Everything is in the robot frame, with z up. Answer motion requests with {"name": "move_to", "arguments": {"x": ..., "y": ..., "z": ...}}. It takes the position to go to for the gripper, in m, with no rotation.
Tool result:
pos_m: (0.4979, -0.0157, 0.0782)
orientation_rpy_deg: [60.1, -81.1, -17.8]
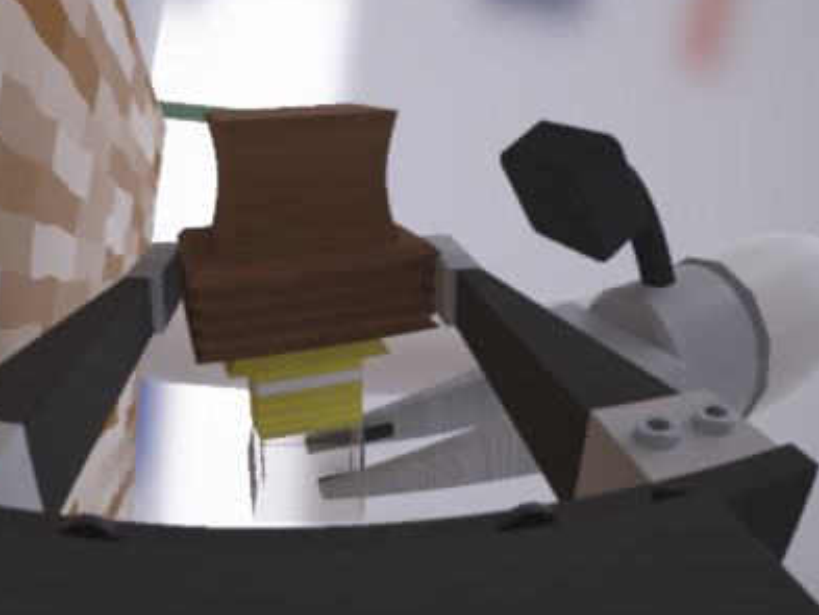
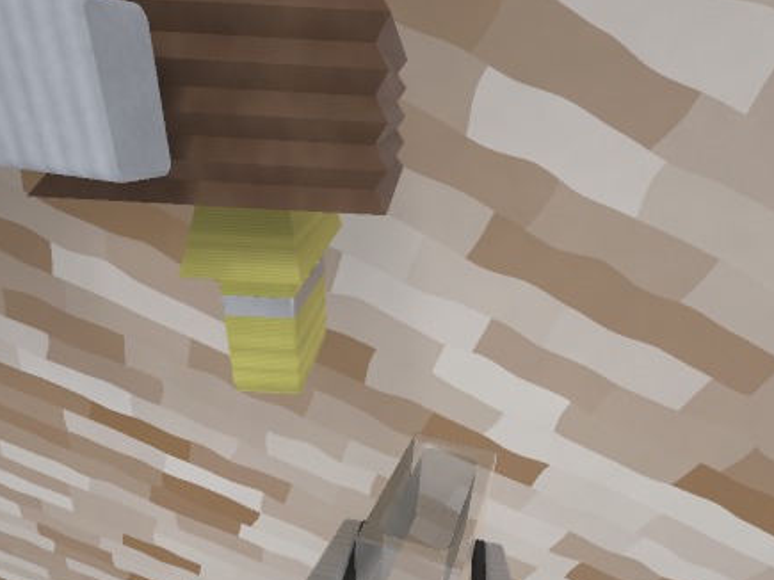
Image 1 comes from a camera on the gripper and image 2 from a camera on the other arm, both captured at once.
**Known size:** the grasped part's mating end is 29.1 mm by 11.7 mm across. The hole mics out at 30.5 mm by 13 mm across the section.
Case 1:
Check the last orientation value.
[60.1, -81.1, -17.8]
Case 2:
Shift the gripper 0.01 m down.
{"name": "move_to", "arguments": {"x": 0.4979, "y": -0.0157, "z": 0.0682}}
